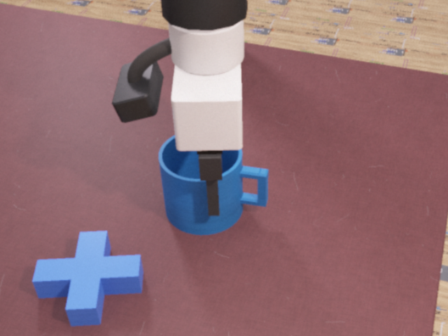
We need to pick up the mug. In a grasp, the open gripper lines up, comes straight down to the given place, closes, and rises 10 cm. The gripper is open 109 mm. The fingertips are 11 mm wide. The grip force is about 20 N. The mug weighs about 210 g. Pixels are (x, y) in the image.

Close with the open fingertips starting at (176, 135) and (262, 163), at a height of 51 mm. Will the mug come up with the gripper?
No.
